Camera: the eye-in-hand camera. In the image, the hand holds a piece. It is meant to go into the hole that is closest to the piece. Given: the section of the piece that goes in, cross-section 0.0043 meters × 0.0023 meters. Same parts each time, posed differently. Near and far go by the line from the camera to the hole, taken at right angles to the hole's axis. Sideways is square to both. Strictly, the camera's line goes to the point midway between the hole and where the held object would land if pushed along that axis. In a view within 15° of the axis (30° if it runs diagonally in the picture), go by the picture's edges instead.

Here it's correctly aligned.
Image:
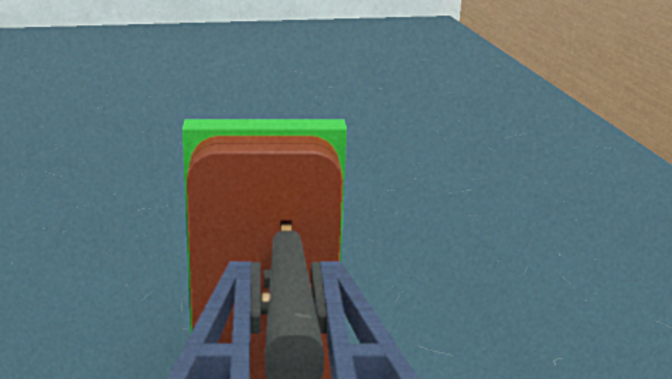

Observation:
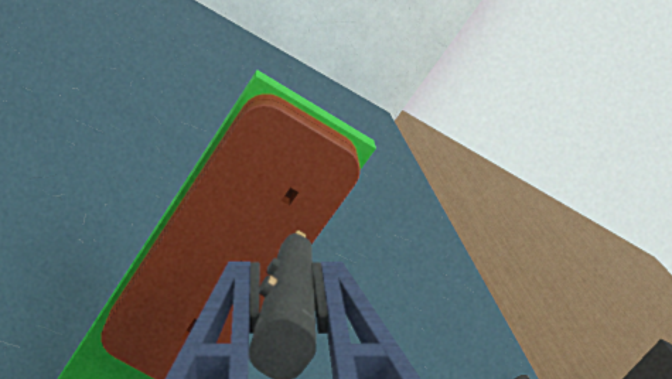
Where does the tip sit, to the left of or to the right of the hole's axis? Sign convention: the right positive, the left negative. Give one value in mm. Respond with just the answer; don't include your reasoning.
2
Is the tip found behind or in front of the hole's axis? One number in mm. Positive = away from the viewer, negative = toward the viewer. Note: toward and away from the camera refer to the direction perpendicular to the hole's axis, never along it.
-3
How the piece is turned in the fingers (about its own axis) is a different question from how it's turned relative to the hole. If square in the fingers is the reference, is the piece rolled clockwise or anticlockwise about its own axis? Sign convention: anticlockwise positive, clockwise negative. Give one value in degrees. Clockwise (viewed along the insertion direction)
-32
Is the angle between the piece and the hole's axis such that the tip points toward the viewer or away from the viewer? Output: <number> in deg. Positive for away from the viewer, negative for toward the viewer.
3
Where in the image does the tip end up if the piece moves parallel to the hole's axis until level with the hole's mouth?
[296, 188]

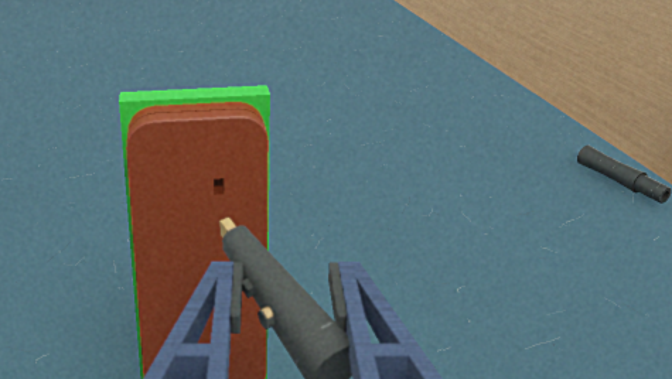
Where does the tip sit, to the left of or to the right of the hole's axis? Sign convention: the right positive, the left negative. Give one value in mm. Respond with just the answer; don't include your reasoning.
0
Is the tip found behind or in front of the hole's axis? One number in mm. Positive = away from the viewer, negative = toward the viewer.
-4
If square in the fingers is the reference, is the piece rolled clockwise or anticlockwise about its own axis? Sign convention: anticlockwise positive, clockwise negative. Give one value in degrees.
-1
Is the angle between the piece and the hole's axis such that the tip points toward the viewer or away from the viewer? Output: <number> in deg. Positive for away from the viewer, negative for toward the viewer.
-13
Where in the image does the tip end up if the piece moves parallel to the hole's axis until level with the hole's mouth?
[216, 173]

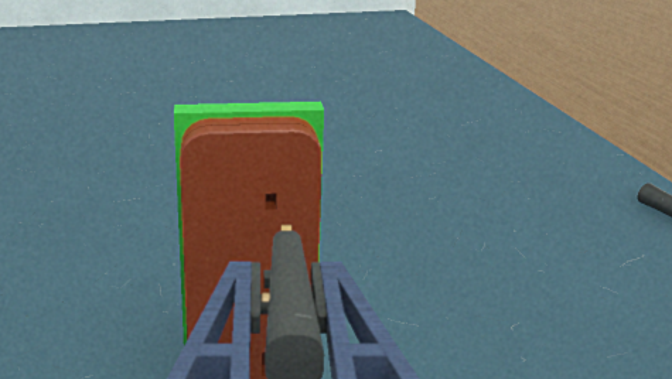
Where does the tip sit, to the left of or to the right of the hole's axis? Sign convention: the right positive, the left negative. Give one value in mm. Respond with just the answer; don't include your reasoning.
2
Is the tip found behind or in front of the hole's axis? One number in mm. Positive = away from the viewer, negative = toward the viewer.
-2
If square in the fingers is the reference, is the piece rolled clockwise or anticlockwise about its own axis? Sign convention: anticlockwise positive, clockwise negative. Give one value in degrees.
0
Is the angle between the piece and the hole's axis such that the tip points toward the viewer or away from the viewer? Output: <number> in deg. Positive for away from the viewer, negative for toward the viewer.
1
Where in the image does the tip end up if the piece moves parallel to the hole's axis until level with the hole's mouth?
[279, 194]

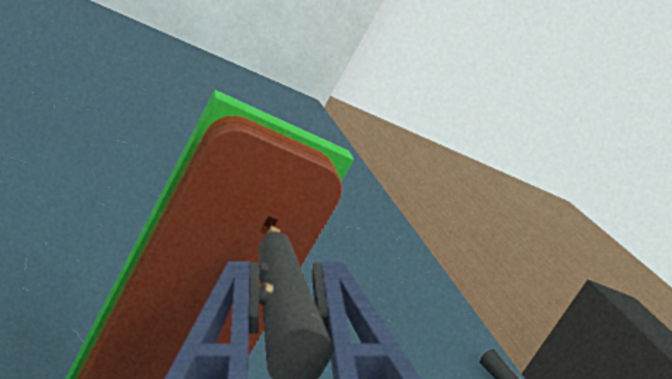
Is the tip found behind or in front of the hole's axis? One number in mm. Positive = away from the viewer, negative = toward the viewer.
-2
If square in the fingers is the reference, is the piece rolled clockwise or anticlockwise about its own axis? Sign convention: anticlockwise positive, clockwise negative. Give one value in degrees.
-27
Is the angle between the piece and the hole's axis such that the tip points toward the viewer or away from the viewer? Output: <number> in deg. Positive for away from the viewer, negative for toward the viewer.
0
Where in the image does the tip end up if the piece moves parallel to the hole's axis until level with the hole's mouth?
[267, 219]

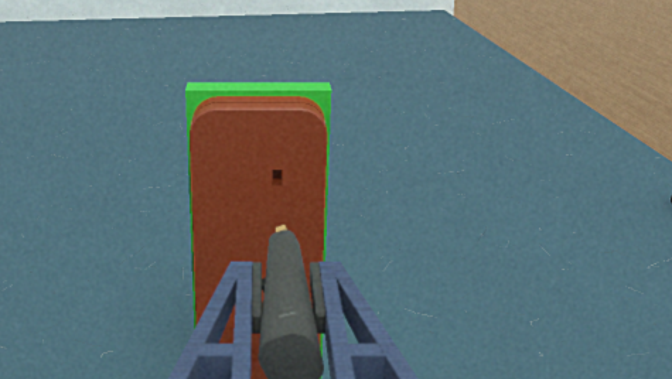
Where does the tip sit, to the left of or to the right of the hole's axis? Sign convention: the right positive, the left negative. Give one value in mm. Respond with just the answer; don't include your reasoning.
1
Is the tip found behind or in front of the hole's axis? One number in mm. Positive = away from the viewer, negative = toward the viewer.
1
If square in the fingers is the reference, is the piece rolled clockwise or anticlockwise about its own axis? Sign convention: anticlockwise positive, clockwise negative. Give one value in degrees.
24
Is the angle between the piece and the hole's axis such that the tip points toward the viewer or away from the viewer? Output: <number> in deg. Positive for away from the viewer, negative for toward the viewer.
0
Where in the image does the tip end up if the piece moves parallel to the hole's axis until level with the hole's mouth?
[280, 182]

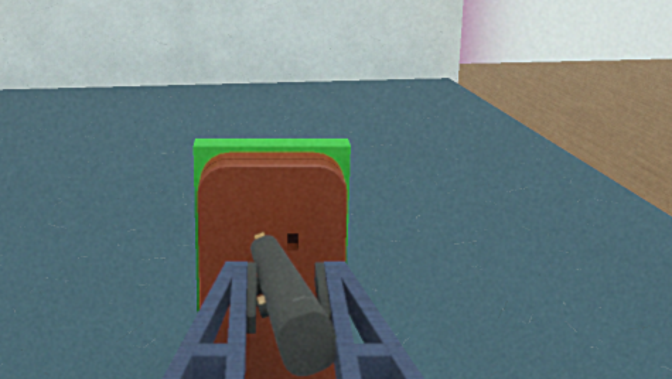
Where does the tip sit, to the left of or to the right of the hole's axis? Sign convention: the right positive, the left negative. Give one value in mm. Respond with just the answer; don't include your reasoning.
-8
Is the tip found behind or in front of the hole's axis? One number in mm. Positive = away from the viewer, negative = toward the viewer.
-4
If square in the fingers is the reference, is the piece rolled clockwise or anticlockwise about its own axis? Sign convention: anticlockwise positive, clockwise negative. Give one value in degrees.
17
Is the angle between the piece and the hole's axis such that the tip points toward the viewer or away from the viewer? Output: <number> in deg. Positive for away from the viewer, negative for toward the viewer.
1
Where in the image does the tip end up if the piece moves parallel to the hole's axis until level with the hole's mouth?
[261, 229]

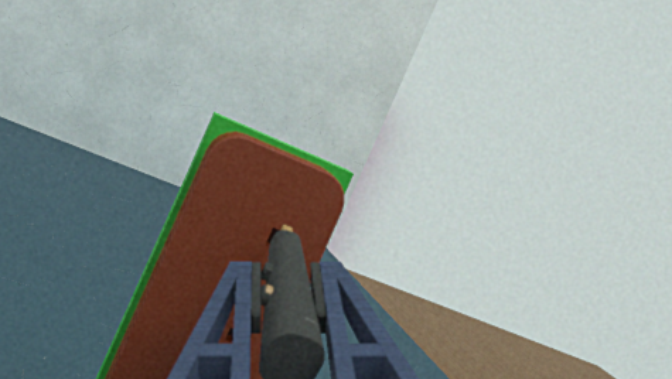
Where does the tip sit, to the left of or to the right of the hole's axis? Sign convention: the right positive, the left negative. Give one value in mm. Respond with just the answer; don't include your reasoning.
3
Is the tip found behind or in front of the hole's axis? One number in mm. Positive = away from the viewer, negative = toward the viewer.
-2
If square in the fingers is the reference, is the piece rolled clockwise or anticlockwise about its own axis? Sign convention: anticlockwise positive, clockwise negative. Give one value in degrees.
-24
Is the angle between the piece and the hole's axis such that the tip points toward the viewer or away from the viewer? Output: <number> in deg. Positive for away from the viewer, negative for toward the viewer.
-11
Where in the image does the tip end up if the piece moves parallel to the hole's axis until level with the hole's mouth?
[279, 224]
